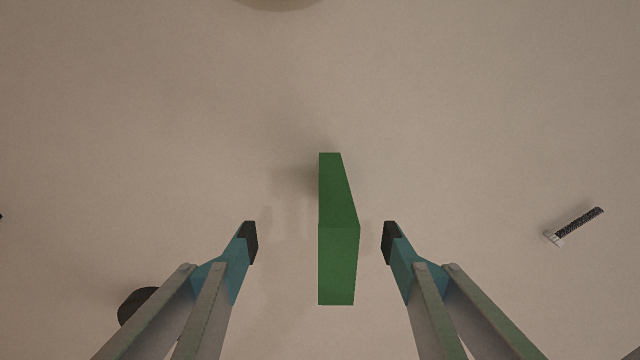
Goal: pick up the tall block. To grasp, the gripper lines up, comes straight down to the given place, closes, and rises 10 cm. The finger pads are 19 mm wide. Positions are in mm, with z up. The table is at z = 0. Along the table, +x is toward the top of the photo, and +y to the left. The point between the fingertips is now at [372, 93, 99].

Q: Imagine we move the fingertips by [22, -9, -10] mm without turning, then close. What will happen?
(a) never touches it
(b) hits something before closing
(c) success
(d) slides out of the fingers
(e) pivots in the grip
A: c

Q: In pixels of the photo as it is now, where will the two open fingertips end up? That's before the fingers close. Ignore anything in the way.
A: [271, 195] and [396, 195]

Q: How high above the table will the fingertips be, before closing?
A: 89 mm

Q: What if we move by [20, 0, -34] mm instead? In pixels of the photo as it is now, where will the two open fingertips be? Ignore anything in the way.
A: [265, 183] and [373, 183]

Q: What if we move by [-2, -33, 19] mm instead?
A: [308, 258] and [449, 258]

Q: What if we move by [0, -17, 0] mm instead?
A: [283, 234] and [408, 234]

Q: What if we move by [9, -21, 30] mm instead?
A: [282, 259] and [442, 259]

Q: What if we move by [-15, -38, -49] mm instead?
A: [318, 212] and [410, 212]

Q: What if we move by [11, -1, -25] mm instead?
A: [265, 199] and [376, 199]

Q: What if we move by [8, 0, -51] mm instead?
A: [271, 186] and [367, 187]

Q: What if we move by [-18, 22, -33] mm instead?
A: [242, 227] and [341, 227]
